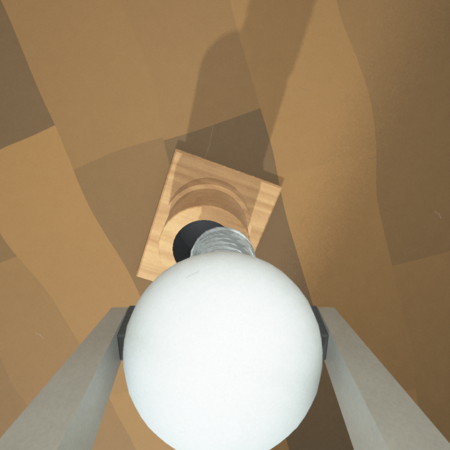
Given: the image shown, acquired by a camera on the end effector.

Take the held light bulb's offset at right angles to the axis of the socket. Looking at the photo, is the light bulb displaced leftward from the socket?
No
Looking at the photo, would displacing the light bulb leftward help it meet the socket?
Yes
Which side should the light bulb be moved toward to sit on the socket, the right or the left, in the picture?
left
